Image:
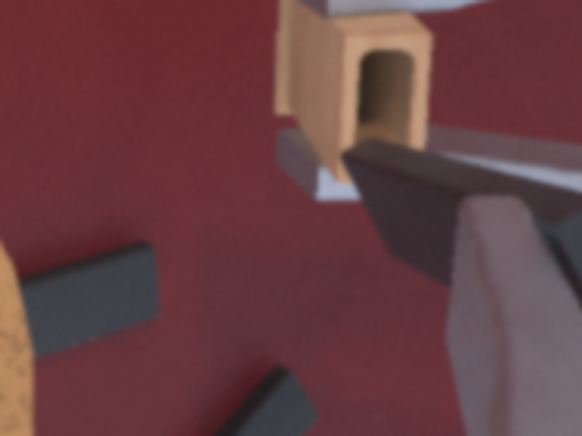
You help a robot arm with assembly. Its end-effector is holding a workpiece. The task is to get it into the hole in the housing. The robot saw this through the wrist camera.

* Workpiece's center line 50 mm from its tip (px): (513, 250)

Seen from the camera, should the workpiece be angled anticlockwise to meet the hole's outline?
No
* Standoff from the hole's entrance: 12.2 mm

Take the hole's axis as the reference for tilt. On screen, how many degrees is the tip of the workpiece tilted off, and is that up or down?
19°, down

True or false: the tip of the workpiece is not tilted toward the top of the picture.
True
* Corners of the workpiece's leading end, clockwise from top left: (336, 153), (374, 134), (431, 240), (392, 260)
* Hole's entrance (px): (385, 110)
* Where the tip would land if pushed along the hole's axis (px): (354, 155)

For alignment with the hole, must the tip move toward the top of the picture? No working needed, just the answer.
Yes

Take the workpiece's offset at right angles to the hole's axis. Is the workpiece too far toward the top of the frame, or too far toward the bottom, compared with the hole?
Too far toward the bottom

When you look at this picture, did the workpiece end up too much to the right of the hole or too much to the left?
left

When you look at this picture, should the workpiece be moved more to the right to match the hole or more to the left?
right
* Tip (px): (383, 196)

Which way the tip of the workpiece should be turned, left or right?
It should be turned to the left.

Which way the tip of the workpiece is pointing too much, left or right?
It points too much to the right.
